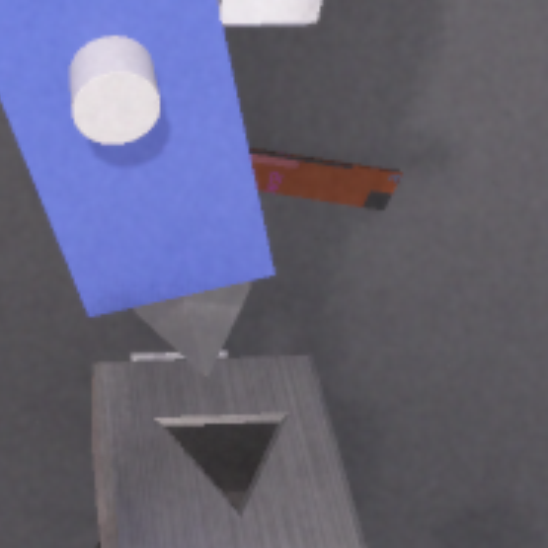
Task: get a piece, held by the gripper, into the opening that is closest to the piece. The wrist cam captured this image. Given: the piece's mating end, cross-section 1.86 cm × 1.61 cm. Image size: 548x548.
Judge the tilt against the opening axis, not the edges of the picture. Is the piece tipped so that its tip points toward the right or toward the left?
Its tip points toward the right.
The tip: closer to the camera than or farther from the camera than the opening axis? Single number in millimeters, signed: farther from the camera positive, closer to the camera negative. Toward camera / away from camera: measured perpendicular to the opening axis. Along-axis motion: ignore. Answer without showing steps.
5
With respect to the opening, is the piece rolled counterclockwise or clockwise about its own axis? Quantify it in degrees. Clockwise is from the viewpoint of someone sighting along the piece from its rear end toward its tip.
0°
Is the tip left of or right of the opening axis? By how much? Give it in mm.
7 mm left
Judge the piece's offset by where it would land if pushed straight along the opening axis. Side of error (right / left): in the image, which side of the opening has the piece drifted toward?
Left
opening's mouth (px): (227, 447)
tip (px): (198, 327)
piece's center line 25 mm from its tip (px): (164, 214)
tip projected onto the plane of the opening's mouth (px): (186, 414)
